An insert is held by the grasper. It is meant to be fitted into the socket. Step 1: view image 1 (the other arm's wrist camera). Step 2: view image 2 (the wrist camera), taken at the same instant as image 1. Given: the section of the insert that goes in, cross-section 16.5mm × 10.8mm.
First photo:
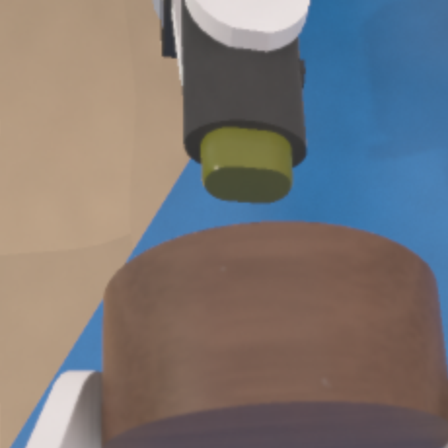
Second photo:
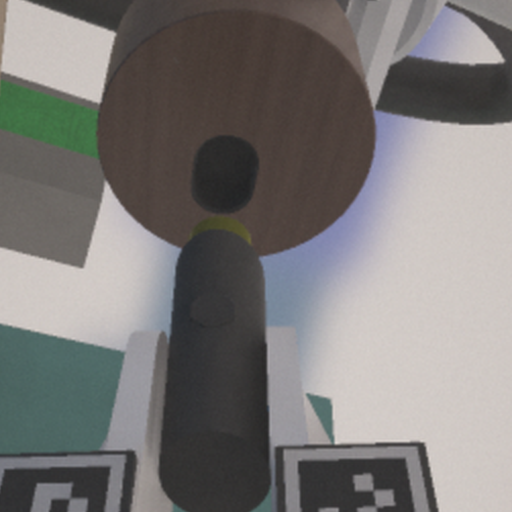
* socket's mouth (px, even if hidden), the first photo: (241, 316)
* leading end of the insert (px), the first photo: (248, 185)
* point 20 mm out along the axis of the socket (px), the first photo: (236, 211)
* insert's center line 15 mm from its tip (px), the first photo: (244, 115)
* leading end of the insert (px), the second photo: (221, 252)
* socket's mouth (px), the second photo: (224, 176)
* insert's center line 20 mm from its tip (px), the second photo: (218, 336)
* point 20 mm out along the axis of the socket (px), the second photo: (224, 241)
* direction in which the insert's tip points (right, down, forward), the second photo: [-0.01, -0.77, 0.63]
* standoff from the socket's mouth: 26 mm
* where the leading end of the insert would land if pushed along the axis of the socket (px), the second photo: (221, 166)
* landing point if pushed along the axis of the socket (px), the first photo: (254, 317)

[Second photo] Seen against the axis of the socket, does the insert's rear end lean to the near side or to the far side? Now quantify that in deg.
0 deg

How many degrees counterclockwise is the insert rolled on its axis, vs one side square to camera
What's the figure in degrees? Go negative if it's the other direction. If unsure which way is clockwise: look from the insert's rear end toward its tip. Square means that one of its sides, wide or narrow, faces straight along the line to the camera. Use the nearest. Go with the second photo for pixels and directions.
5

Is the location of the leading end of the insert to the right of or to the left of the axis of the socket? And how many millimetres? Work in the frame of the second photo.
1 mm left

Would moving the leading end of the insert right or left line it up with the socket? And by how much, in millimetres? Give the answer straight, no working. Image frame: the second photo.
1 mm right

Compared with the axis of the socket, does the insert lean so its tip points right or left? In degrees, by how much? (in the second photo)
1 deg right

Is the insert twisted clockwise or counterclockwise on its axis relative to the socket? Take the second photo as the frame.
counterclockwise

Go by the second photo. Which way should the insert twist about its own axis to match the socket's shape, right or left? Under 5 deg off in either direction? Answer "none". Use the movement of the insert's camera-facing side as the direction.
right

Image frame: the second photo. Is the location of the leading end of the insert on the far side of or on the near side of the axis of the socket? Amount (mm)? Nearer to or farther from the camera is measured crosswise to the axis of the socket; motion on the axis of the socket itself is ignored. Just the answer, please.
2 mm to the near side

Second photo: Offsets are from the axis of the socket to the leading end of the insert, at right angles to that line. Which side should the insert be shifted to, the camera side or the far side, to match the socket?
The far side, 2 mm.
